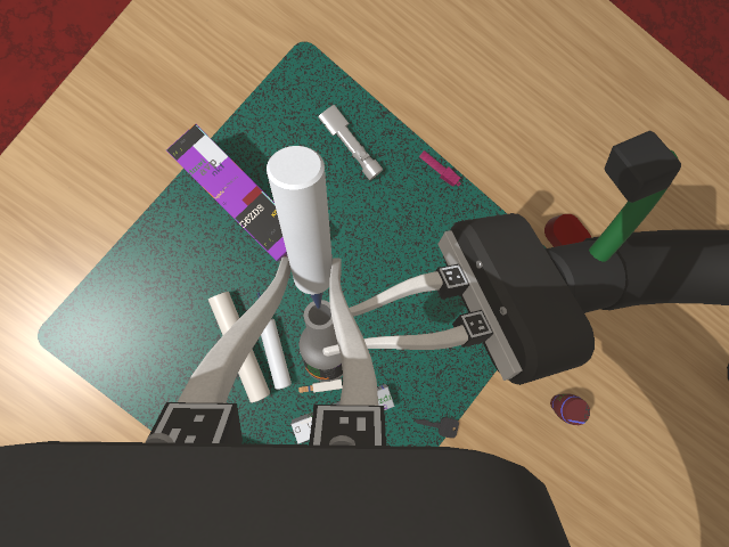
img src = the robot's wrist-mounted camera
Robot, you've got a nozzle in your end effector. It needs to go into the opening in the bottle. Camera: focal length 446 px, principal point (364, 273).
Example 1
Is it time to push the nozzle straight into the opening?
Yes. It's lined up and straight, so push it straight in.
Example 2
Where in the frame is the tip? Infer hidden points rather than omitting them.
(318, 306)
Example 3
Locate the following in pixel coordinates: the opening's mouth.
(319, 314)
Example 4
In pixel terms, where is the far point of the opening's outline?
(318, 304)
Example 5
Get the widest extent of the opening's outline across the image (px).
23 px
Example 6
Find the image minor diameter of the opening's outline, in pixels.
21 px
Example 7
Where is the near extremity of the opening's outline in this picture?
(321, 325)
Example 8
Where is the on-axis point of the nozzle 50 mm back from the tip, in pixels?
(310, 254)
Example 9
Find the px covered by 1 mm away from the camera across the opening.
1.8
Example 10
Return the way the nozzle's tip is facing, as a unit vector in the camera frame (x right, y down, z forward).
[-0.02, 0.48, 0.88]
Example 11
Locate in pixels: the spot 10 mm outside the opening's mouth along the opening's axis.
(318, 306)
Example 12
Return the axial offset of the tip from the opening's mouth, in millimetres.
9.5 mm
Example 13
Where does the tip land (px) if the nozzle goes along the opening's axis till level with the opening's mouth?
(319, 314)
